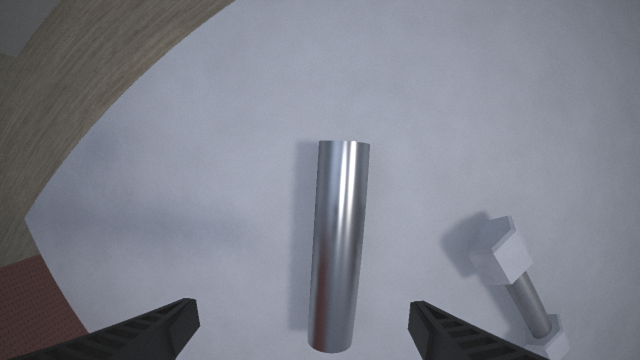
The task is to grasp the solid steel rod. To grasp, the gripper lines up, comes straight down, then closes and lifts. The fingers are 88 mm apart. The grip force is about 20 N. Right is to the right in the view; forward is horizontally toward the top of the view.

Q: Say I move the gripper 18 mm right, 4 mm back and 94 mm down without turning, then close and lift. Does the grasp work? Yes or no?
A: No

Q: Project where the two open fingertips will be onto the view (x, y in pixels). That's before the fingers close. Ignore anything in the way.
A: (274, 258) and (398, 256)

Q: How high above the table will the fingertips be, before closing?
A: 43 mm

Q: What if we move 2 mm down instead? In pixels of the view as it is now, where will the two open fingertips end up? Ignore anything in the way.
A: (199, 311) and (407, 313)

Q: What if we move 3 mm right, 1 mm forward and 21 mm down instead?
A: (220, 292) and (404, 293)

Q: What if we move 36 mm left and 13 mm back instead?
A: (136, 325) and (321, 344)

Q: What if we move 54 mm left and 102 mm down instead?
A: (186, 245) and (297, 249)

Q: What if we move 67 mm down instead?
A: (239, 264) and (380, 264)

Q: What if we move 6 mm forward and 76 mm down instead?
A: (242, 250) and (378, 250)

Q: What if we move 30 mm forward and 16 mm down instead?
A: (205, 237) and (404, 236)
